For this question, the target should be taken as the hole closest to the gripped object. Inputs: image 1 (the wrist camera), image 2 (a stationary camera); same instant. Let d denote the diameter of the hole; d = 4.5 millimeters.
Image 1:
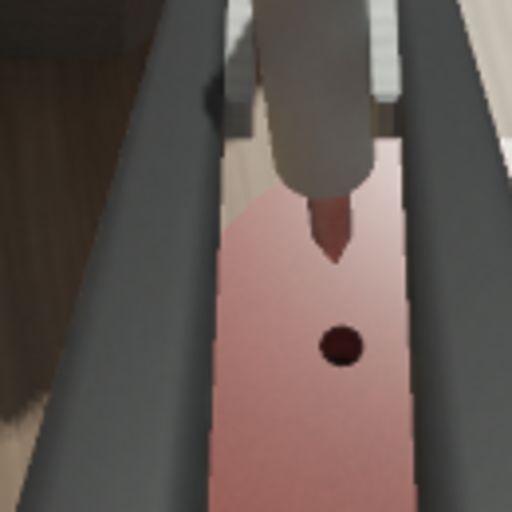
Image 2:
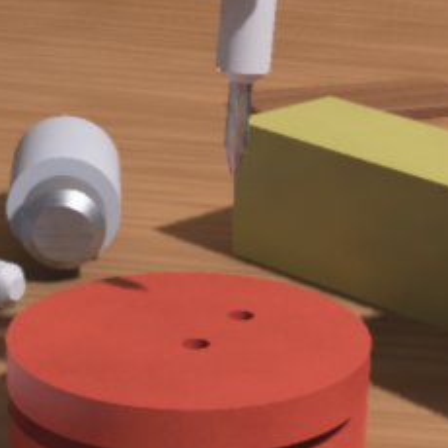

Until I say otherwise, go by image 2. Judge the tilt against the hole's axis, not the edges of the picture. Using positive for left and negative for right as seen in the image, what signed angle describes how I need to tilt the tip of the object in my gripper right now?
-4°

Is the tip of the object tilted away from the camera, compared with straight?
No

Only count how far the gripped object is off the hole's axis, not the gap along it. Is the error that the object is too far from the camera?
Yes

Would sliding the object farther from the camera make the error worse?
Yes

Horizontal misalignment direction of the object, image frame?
left
